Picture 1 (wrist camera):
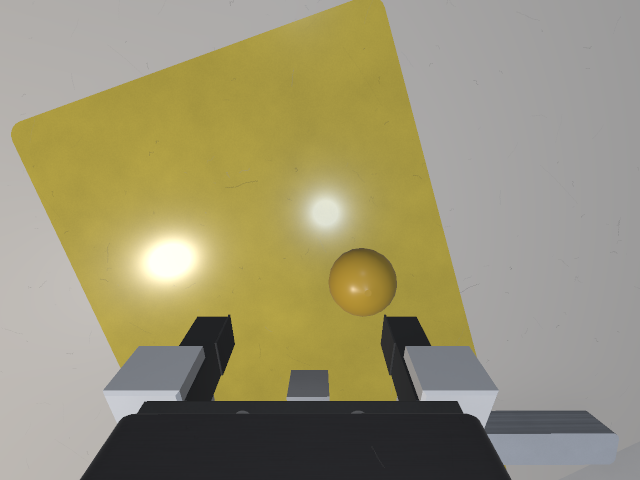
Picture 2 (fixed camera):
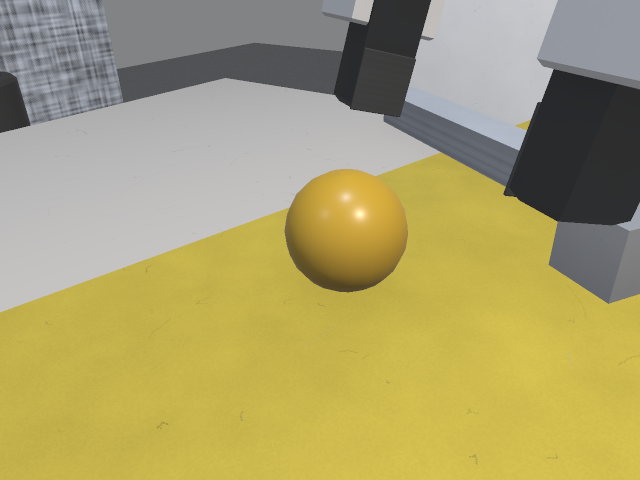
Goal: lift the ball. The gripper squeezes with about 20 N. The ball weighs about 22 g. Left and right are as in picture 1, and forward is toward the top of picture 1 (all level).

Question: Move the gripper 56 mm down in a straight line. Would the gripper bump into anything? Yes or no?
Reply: Yes
